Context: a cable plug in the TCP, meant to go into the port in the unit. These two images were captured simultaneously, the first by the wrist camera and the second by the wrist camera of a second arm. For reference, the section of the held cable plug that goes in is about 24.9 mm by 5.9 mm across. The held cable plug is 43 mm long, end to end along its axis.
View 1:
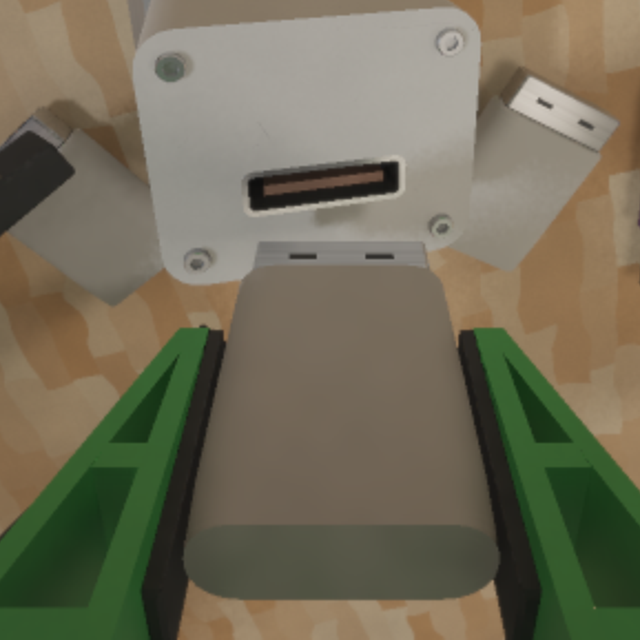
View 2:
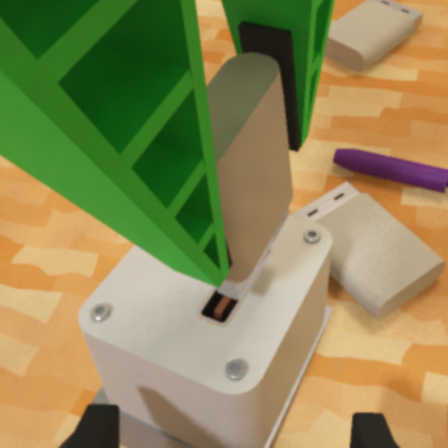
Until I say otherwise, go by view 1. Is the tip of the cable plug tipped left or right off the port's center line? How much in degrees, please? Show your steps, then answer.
Tip at (341, 256)
30 mm back along its center line: (341, 434)
If it were straight, that would be at (397, 432)
The difference has a component of 54.1 px left
At about 9.49 px/mm, that's 54.1 / 9.49 = 5.7 mm
Its rear end leans asin(5.7 / 30) = 11° that way, so its tip points right
So: 11° right

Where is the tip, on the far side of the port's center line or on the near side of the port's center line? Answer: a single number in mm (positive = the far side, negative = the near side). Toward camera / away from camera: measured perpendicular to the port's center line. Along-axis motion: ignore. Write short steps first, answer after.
View 1: tip at (341, 256), port at (325, 185)
View 2: tip at (255, 250), port at (237, 279)
Let g be the gap along the axis, d the offset away from view 1's camera, and s the offset to the right in view 1
s ≈ -1.1 mm
In view 1 it looks 10.7 mm out along the axis: 0.55 g + 0.84 d + 0.01 s = 10.7
In view 2 it looks 6.0 mm out along the axis: 0.64 g - 0.21 d + 0.73 s = 6.0
Solving: g = 12.2 mm, d = 4.8 mm
So: +4.8

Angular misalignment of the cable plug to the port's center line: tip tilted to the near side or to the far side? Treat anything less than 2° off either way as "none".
far side
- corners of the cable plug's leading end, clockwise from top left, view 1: (257, 240), (425, 240), (423, 272), (259, 272)
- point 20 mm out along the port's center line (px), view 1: (351, 262)
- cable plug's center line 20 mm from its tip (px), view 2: (242, 194)
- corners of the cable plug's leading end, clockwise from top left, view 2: (267, 204), (290, 212), (241, 302), (216, 292)
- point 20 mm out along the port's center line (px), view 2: (233, 218)
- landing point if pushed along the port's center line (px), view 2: (256, 286)
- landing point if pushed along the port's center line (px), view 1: (326, 210)
